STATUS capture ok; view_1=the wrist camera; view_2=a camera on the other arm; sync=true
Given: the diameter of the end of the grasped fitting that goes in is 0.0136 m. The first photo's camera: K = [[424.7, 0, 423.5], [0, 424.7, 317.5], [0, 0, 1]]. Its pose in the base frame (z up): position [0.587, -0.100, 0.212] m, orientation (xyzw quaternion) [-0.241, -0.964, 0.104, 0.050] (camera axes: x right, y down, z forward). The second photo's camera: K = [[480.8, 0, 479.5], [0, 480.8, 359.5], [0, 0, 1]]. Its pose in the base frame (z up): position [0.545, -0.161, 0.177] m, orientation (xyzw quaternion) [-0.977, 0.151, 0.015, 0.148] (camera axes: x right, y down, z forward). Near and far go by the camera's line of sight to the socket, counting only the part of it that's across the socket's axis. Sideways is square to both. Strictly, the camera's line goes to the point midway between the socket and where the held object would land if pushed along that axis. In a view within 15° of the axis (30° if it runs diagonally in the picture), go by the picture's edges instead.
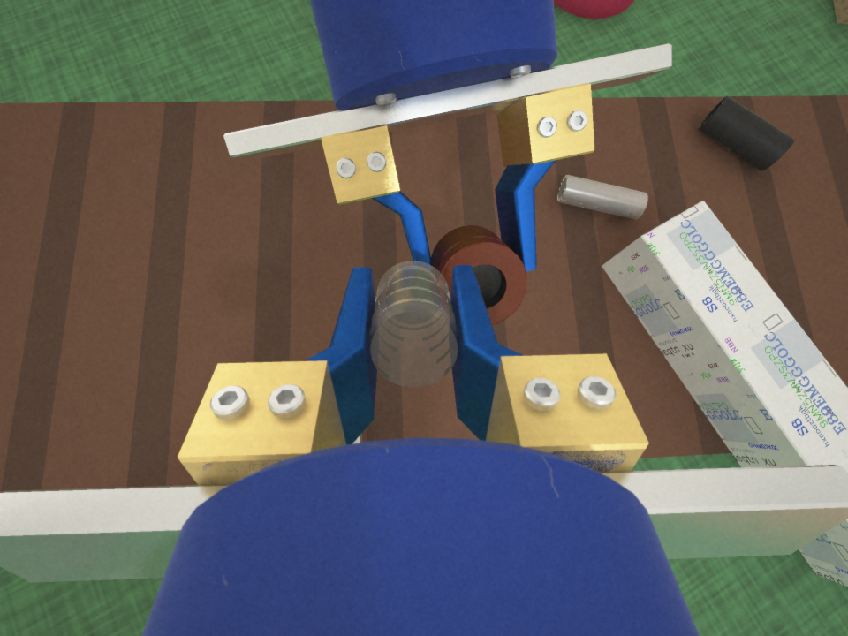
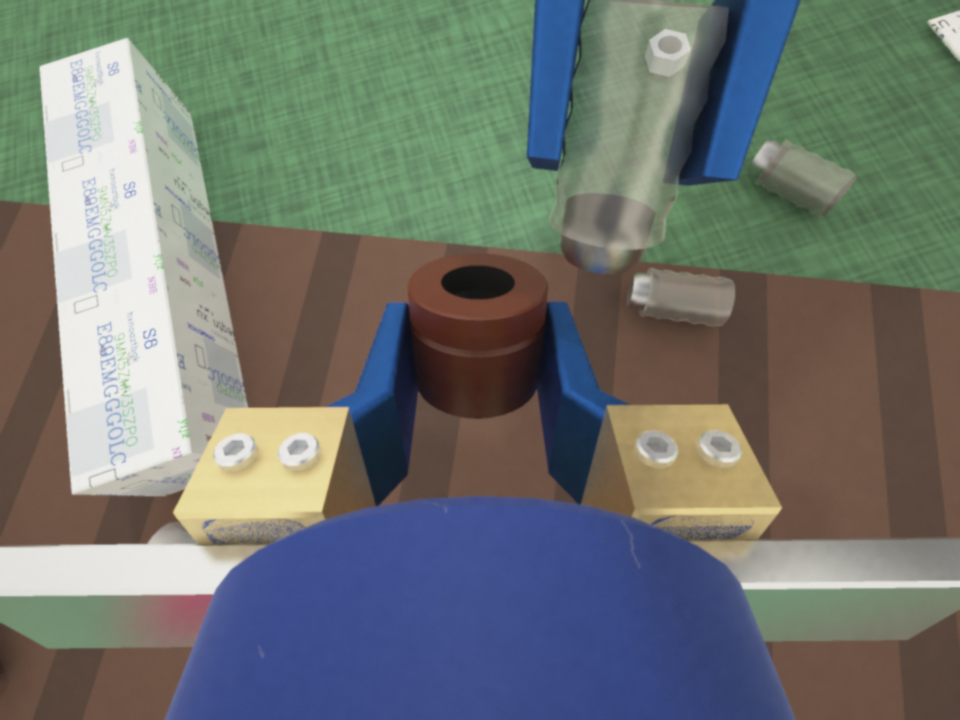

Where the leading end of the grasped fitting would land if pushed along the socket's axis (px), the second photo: (591, 301)
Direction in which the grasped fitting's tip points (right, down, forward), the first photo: [-0.03, -0.42, 0.91]
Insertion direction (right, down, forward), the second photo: [-0.01, 0.80, 0.59]
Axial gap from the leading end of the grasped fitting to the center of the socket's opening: 8 mm
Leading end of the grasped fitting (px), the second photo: (598, 258)
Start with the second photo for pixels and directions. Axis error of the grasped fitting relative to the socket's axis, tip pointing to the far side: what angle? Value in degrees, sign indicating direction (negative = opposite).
-1
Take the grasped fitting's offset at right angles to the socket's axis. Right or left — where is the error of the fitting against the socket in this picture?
Right
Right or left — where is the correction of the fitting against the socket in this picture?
Left
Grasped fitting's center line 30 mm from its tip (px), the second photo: (648, 40)
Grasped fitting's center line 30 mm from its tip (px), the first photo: (414, 341)
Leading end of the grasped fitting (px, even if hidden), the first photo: (412, 287)
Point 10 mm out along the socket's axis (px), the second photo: (478, 229)
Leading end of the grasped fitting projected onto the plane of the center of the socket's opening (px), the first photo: (411, 277)
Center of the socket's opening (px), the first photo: (483, 287)
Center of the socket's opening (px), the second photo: (478, 281)
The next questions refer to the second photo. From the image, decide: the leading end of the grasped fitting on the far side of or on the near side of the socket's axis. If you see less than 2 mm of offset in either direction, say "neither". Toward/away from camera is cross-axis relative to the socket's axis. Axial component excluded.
Near side
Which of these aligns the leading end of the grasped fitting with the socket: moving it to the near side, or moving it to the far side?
Far side
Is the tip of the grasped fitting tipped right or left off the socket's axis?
Left
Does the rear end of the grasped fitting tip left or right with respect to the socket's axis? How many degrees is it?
Right, 3 degrees
